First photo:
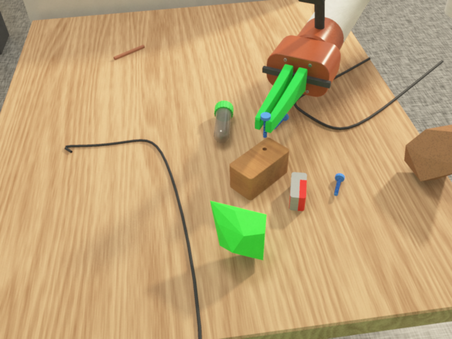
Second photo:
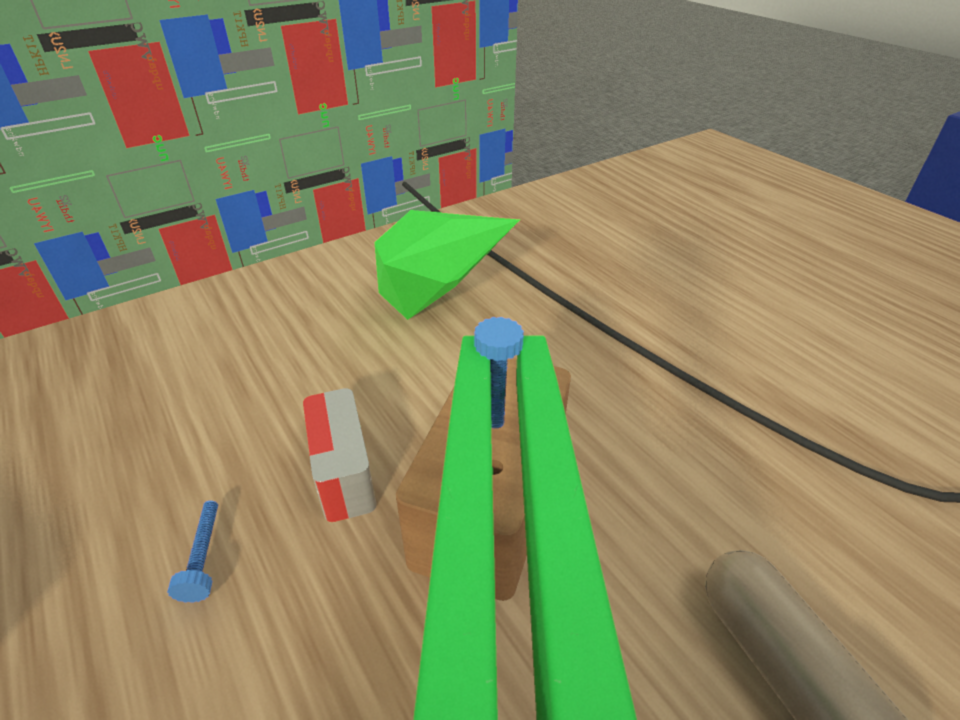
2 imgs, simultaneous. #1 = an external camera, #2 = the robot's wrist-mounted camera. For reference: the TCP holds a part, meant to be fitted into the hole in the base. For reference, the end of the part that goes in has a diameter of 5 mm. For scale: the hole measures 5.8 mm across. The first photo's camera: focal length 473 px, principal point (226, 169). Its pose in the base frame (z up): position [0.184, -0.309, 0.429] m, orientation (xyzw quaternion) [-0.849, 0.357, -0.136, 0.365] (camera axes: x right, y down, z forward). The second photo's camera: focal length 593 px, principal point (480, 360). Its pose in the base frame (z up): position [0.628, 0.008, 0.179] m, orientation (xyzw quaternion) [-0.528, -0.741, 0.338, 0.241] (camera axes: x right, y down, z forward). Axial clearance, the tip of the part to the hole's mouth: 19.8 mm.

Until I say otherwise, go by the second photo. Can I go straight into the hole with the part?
Yes. It's lined up and straight, so slide it straight in.
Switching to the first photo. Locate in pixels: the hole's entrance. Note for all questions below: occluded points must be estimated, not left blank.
(264, 149)
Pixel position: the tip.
(265, 136)
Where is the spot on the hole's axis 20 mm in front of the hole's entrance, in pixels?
(265, 136)
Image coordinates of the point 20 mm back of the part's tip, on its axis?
(265, 123)
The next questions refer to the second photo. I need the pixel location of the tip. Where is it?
(495, 422)
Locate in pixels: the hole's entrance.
(493, 467)
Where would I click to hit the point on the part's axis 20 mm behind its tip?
(497, 369)
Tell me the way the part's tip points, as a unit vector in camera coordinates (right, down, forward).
[-0.01, 0.75, 0.66]
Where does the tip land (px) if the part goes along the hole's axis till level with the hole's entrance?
(494, 467)
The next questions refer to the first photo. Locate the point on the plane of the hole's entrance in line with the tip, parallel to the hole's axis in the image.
(264, 148)
